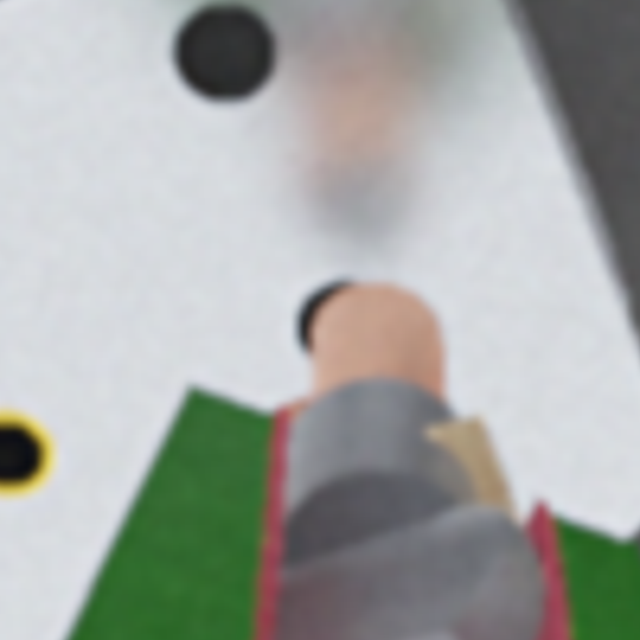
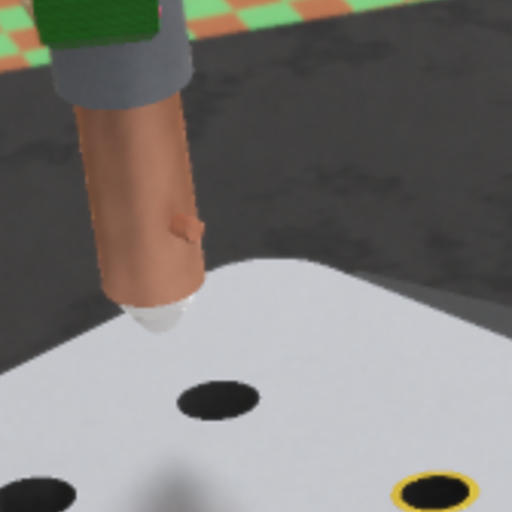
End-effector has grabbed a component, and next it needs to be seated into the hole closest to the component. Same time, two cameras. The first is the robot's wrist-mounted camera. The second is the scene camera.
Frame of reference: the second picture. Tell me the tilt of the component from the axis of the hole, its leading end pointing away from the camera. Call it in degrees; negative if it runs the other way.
3.3

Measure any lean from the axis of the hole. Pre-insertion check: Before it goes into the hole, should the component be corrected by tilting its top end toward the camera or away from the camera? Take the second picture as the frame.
Its top end should be tilted 3.3° away from the camera.

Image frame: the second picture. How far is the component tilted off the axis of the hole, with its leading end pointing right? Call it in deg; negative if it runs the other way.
2.6

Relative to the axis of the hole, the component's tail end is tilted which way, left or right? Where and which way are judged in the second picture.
left

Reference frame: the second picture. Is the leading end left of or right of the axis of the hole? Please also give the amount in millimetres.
5.2 mm left

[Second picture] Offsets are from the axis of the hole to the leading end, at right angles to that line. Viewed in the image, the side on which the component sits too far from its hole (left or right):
Left
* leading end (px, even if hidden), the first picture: (379, 319)
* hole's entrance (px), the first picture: (344, 326)
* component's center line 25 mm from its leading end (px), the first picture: (378, 440)
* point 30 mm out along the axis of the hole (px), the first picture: (354, 490)
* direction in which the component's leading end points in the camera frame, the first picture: [0.00, -0.42, 0.91]
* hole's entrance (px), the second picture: (218, 400)
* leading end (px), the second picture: (160, 325)
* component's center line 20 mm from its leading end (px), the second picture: (136, 160)
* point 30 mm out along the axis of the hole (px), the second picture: (195, 147)
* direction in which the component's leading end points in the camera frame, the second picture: [0.01, 0.84, 0.54]
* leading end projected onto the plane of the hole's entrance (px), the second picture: (168, 400)
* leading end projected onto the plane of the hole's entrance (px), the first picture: (375, 275)

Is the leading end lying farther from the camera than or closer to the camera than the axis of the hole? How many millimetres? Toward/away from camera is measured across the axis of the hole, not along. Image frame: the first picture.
4.4 mm closer

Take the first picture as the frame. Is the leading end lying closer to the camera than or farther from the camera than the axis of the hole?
closer
